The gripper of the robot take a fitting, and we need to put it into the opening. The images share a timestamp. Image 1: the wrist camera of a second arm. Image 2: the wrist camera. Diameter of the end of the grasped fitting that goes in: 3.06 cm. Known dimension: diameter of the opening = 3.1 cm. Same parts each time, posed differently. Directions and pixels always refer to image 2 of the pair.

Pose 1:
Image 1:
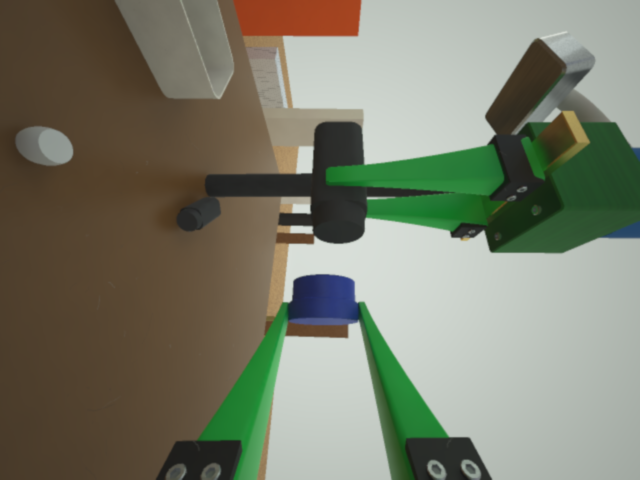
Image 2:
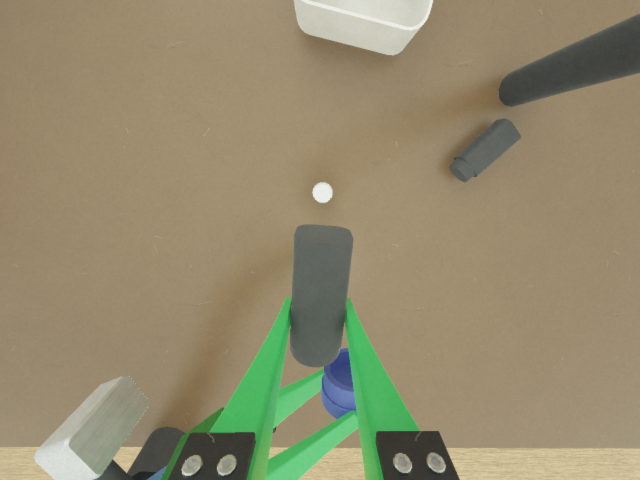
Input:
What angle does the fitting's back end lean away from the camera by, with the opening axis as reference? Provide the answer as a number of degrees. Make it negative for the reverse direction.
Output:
0
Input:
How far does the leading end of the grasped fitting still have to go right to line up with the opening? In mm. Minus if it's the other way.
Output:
+24.7
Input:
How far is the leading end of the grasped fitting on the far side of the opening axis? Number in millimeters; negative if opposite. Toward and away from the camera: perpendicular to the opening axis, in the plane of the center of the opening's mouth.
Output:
-10.7
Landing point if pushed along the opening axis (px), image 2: [314, 378]
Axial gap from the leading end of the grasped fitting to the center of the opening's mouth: 22.4 mm

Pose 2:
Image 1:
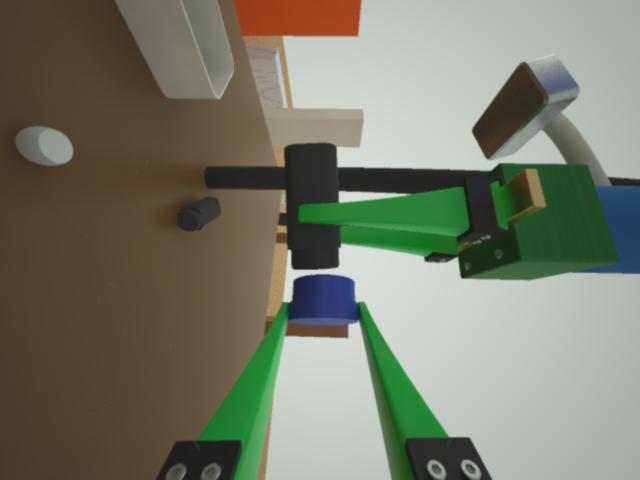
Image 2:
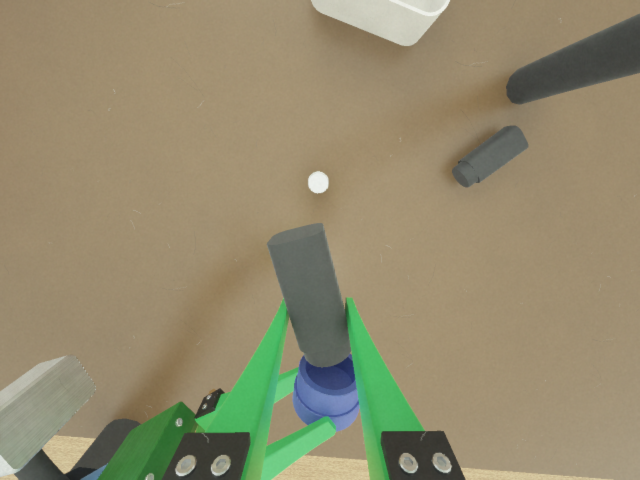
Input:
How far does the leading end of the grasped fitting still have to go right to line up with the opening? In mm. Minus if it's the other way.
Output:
+3.1
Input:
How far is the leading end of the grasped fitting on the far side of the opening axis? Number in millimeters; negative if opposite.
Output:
+5.1
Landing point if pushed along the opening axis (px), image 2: [327, 360]
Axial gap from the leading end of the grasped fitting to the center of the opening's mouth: 8.5 mm
